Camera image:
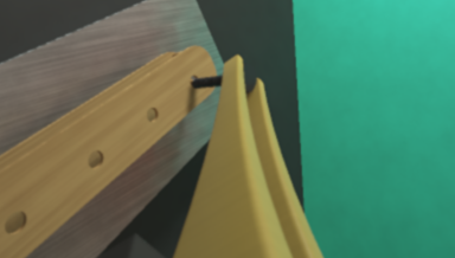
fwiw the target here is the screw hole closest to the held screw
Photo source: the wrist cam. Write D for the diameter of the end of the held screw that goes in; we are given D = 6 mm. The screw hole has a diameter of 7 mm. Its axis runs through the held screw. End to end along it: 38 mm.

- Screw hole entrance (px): (194, 81)
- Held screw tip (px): (195, 83)
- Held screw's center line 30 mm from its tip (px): (236, 79)
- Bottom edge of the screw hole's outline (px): (195, 87)
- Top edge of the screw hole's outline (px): (193, 75)
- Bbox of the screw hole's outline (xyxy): [190, 75, 199, 87]
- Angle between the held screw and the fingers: 60°
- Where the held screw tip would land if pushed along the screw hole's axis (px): (193, 83)
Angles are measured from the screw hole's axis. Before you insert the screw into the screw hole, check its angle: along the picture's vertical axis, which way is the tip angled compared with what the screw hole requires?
Up
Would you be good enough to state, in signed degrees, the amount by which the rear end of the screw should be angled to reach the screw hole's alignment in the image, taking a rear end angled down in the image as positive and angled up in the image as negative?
-2°
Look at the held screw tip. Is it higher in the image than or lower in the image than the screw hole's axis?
Lower
